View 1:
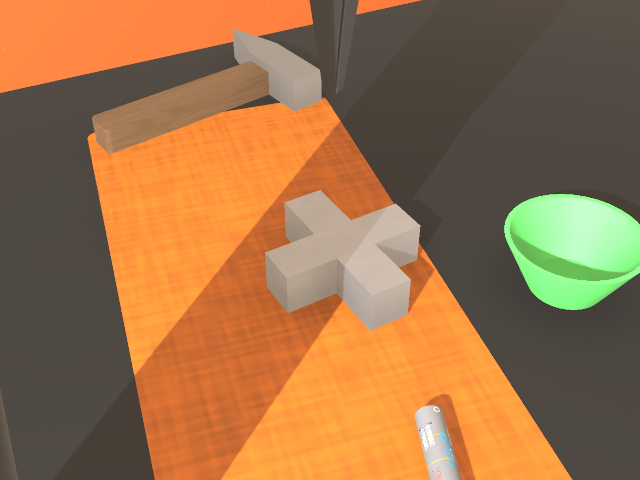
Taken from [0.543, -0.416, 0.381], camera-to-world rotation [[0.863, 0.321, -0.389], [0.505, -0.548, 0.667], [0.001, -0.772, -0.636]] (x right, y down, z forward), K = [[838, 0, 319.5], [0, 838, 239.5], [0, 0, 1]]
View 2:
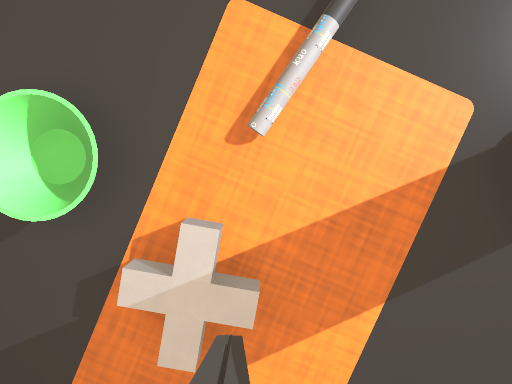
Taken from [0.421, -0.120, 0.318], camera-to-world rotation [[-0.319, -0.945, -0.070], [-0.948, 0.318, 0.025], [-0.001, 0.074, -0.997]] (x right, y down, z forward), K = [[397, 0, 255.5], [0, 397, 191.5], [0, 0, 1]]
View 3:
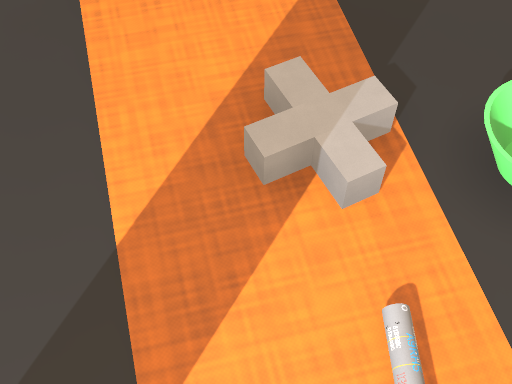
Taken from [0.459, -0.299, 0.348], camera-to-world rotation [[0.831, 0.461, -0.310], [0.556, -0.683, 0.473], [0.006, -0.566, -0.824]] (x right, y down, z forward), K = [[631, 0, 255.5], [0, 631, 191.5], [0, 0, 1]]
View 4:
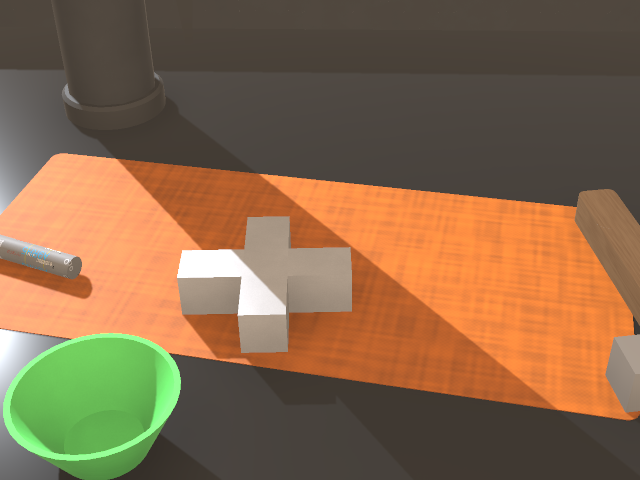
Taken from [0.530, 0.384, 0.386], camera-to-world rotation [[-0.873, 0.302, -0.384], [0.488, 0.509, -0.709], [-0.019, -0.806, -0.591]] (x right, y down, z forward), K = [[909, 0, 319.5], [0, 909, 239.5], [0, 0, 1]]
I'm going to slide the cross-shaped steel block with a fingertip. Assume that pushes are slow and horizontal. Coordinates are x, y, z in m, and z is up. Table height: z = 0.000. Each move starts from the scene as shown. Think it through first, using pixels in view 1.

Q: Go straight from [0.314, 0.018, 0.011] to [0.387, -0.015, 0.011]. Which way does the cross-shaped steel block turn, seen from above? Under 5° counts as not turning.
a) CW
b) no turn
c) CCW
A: Center of mass: [343, 256]
Path: [349, 205] to [420, 263]
Looking along the push, its line passes 0.041 m left of the center of mass.
Pushing on the left turns it clockwise.
Answer: a

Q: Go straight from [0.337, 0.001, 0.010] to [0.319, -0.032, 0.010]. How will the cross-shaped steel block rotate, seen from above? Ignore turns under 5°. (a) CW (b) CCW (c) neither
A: Center of mass: [343, 256]
Path: [366, 228] to [320, 245]
Looking along the push, its line passes 0.023 m right of the center of mass.
Pushing on the right turns it counterclockwise.
Answer: b

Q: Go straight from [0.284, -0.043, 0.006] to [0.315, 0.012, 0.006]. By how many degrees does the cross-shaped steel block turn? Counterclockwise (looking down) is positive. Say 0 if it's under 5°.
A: Center of mass: [343, 256]
Path: [269, 242] to [346, 214]
Looking along the push, its line passes 0.048 m left of the center of mass.
Pushing on the left turns it clockwise.
Answer: -41

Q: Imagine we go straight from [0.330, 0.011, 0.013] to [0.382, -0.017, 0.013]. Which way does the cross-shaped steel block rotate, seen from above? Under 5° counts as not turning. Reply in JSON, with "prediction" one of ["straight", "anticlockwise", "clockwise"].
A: Center of mass: [343, 256]
Path: [364, 214] to [412, 260]
Looking along the push, its line passes 0.039 m left of the center of mass.
Pushing on the left turns it clockwise.
Answer: {"prediction": "clockwise"}

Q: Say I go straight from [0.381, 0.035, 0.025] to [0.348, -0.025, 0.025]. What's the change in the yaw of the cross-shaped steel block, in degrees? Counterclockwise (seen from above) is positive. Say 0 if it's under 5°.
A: Center of mass: [343, 256]
Path: [444, 205] to [362, 236]
Looking along the push, its line passes 0.001 m right of the center of mass.
That leaves almost no lever to turn it.
Answer: 0
